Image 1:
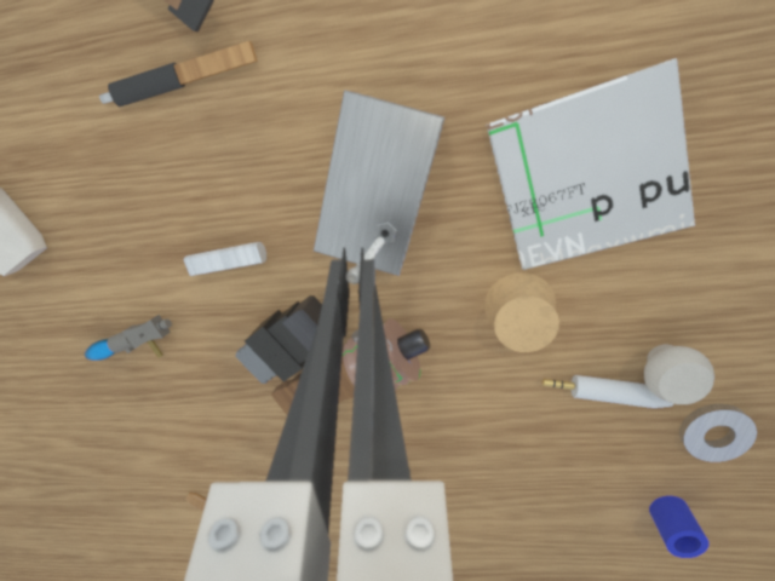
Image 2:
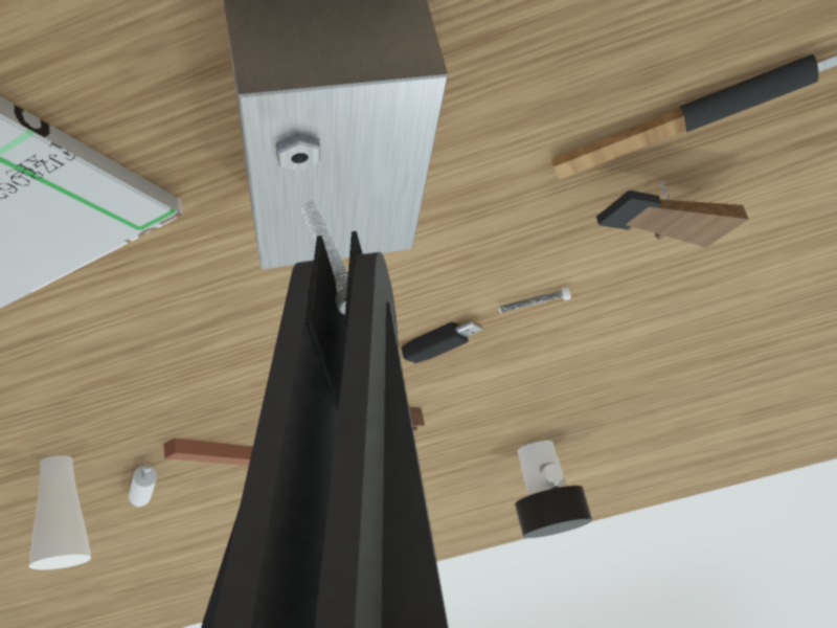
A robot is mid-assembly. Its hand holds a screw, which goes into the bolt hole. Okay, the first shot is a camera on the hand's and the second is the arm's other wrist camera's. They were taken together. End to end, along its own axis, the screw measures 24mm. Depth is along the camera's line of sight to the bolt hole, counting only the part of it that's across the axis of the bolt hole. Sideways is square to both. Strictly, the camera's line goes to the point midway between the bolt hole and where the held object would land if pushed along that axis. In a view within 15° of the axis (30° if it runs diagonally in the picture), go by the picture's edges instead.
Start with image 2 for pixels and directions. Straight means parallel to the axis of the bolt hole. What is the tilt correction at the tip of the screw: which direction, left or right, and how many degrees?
Right, 10°

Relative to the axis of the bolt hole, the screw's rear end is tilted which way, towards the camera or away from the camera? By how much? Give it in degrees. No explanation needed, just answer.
Towards, 15°

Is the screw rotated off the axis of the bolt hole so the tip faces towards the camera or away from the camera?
Away
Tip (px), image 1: [380, 241]
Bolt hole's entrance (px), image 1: [385, 233]
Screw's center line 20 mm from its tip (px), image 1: [358, 270]
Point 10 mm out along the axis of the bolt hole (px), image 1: [380, 240]
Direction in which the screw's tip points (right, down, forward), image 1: [0.34, -0.55, 0.76]
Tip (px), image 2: [308, 206]
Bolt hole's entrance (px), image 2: [299, 158]
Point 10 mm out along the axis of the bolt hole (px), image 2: [308, 205]
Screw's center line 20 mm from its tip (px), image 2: [344, 286]
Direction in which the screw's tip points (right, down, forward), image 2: [-0.36, -0.72, 0.60]
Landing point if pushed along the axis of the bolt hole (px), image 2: [299, 158]
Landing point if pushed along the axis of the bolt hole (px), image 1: [384, 233]

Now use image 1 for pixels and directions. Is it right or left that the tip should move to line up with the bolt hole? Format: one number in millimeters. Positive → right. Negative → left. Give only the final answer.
0.0

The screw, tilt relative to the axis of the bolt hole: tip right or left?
Right

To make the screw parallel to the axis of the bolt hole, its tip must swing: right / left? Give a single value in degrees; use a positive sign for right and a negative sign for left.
-4
